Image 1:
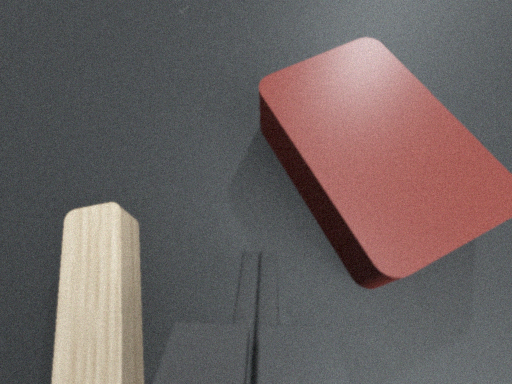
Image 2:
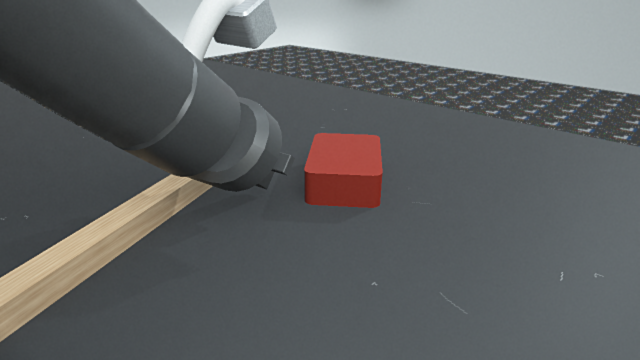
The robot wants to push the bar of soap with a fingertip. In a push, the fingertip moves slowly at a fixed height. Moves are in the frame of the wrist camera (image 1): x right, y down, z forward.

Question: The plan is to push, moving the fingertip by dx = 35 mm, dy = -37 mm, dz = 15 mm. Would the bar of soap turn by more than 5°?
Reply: No.
